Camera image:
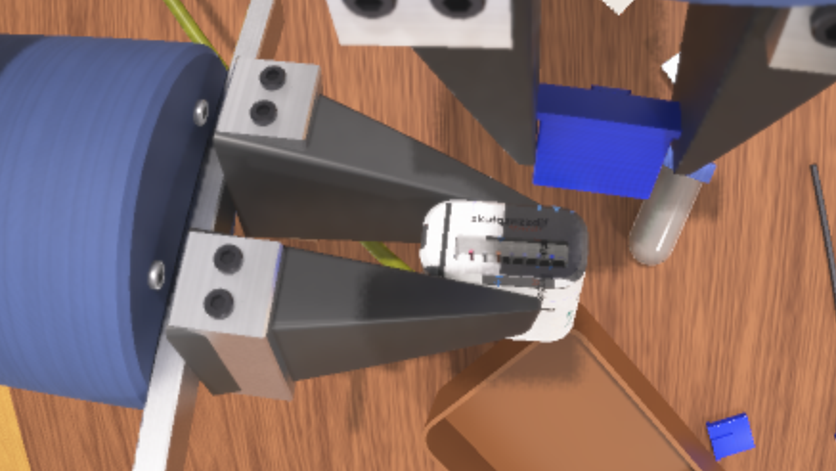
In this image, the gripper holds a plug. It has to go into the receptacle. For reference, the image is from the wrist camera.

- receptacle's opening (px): (511, 250)
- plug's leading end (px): (591, 180)
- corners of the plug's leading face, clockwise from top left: (534, 160), (649, 175), (648, 200), (531, 185)
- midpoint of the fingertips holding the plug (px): (604, 134)
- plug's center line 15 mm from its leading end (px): (603, 132)
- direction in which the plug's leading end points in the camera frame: [0.00, 0.37, 0.93]
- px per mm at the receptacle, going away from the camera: 5.0
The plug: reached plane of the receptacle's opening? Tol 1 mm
no
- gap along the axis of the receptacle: 12 mm
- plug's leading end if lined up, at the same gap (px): (512, 219)
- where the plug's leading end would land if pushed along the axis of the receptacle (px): (585, 213)
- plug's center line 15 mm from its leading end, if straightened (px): (600, 133)
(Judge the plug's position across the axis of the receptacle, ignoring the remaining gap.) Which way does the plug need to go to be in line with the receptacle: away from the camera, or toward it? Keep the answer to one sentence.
It needs to go toward the camera.
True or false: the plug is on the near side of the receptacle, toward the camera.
False
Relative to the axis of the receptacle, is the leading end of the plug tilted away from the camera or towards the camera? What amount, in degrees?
0 deg
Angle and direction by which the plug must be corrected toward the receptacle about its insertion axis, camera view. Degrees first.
3° counterclockwise
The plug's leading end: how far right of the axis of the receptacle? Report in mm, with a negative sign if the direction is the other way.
+13
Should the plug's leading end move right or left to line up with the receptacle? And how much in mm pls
13 mm left
